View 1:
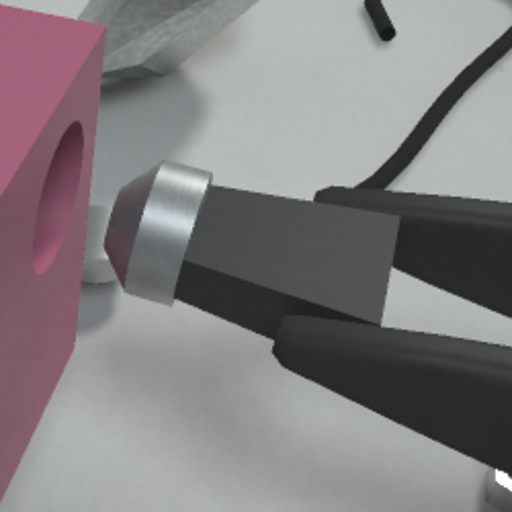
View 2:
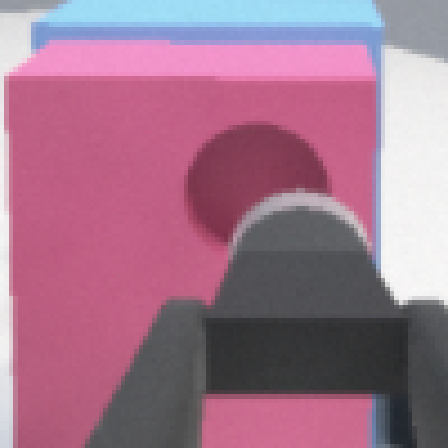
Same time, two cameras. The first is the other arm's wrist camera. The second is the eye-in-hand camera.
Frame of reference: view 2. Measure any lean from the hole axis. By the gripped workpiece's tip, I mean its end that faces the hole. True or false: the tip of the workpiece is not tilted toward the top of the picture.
False
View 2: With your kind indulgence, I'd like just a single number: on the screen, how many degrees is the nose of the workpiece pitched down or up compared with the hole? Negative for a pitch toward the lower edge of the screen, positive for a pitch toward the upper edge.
+3.9°
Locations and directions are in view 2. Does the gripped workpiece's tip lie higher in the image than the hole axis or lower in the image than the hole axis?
Lower
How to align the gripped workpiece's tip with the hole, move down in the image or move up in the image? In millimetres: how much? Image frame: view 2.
Up, 5 mm
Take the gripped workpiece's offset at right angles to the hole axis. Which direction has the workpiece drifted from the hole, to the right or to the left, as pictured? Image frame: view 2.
It has drifted to the right.
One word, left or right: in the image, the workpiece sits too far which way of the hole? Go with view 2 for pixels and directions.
right
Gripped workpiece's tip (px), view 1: [113, 217]
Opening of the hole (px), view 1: [58, 198]
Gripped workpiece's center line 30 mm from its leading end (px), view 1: [373, 291]
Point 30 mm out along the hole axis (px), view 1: [329, 264]
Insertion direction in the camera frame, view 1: [-0.92, -0.26, 0.28]
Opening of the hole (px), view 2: [257, 195]
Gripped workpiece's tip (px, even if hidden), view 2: [299, 247]
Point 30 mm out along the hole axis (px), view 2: [247, 267]
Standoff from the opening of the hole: 5 mm
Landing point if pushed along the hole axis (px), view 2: [299, 235]
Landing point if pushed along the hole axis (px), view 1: [70, 207]
